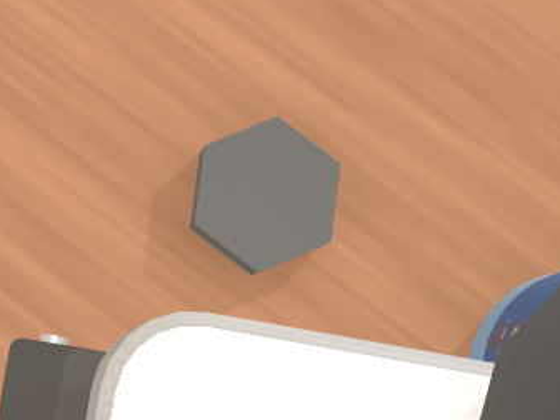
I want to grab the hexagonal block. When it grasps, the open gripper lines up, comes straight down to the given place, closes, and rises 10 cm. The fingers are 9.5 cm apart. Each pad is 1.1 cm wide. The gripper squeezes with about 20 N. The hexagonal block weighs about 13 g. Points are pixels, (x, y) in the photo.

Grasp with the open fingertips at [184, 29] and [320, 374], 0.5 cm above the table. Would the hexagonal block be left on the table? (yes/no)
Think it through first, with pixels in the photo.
Way in: clear.
The fingers overlap it by 0.9 cm from their tips.
Width at the pads: 3.4 cm
Once gripped, the pads press on it head-on.
Weight: about 13 g
Center of mass: [264, 196], 0.3 cm horizontally from the middle of where it's gripped
The pads can hold that.
Answer: no
